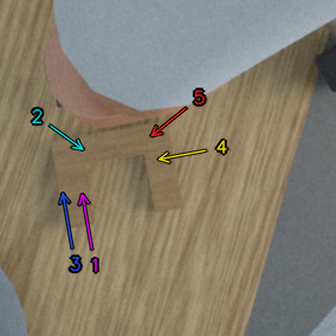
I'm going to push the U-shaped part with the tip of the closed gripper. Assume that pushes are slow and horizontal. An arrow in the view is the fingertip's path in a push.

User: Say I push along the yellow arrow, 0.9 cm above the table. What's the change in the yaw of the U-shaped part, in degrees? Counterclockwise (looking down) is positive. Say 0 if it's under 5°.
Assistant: 0
